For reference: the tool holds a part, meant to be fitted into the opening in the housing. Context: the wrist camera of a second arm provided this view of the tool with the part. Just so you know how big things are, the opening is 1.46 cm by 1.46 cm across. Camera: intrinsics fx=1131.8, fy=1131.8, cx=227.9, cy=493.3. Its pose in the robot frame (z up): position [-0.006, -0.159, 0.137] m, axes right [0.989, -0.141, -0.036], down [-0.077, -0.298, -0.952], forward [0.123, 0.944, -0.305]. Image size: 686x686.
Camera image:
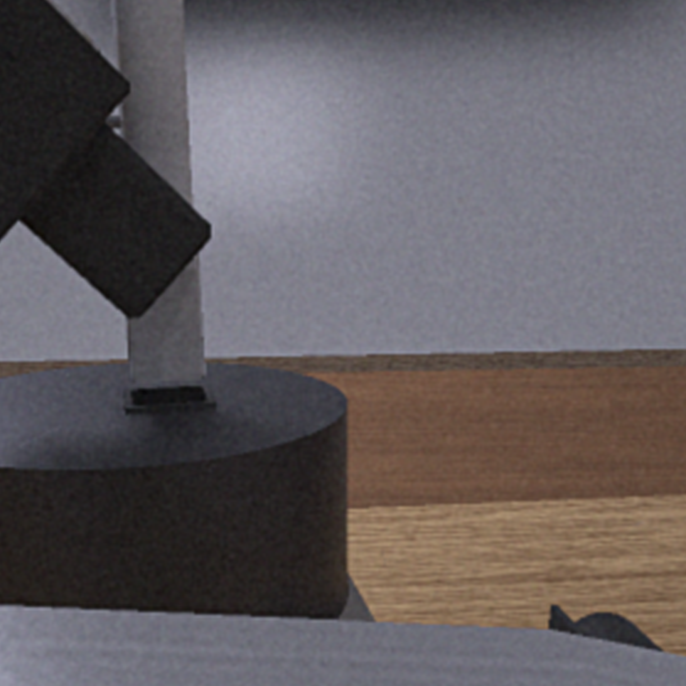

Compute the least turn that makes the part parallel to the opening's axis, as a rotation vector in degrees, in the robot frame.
[6, 0, 0]
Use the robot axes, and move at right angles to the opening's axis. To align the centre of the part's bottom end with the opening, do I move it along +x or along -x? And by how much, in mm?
0.7 mm +x
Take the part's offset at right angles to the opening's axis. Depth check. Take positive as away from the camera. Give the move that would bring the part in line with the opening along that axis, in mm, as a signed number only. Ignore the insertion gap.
+6.3
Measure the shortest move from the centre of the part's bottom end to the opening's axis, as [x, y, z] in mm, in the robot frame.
[0.7, 6.2, 0.0]
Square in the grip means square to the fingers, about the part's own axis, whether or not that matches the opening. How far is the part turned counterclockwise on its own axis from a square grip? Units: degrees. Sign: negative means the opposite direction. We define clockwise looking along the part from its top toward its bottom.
-6
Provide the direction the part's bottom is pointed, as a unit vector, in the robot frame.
[-0.01, -0.11, -0.99]
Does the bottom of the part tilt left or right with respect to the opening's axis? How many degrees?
0°
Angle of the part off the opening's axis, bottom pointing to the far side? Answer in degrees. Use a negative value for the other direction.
-6
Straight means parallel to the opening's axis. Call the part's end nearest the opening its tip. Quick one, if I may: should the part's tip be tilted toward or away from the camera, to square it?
Away
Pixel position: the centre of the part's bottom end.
(166, 377)
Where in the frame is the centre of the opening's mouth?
(168, 395)
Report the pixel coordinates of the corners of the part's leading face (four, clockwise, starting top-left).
(131, 376), (197, 373), (204, 379), (133, 383)
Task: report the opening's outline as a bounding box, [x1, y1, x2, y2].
[130, 385, 208, 405]
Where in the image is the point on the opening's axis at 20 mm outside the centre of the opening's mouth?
(162, 292)
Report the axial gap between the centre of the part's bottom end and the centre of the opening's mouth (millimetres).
4.7
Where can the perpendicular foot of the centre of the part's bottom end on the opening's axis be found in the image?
(167, 371)
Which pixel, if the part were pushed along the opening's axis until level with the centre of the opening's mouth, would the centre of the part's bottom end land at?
(167, 402)
